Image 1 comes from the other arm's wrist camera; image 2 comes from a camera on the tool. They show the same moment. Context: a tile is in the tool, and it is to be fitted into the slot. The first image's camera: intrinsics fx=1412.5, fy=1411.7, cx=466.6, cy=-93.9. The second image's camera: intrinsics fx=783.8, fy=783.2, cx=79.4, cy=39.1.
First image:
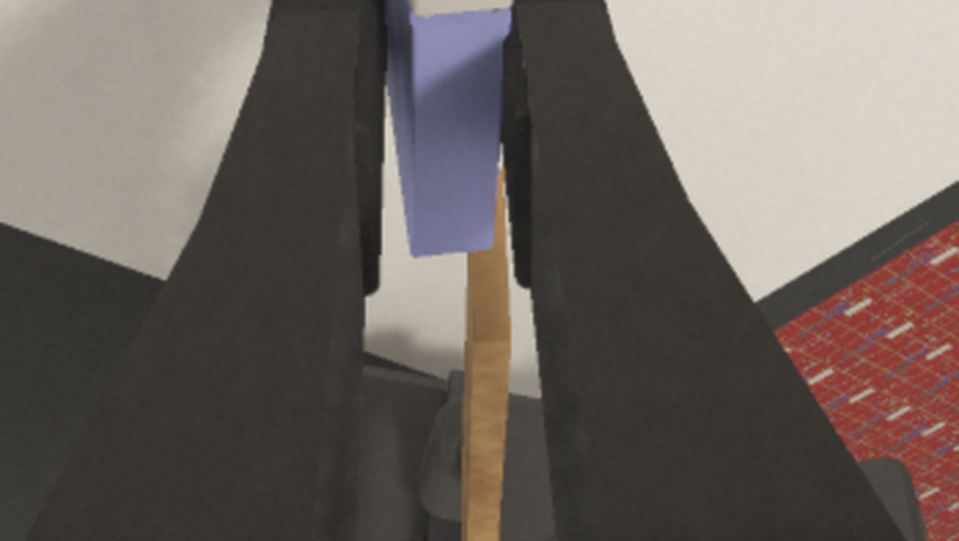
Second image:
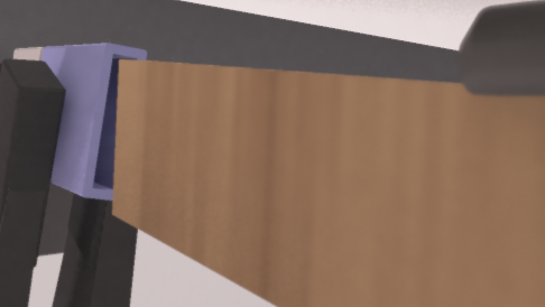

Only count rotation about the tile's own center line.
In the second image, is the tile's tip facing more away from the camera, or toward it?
Away
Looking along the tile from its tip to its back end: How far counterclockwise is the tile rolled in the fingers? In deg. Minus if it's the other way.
+9
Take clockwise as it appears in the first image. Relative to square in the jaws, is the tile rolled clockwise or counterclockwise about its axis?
Counterclockwise
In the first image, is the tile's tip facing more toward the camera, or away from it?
Toward
